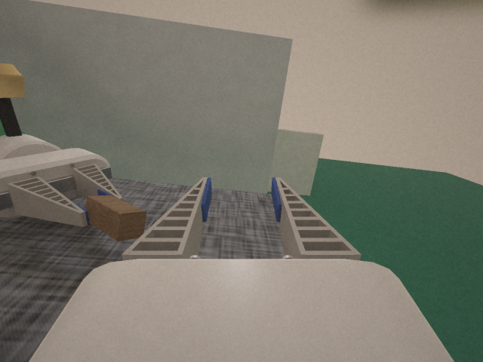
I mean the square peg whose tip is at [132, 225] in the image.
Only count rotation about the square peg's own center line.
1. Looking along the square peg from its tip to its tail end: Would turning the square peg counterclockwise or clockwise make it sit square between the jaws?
Counterclockwise
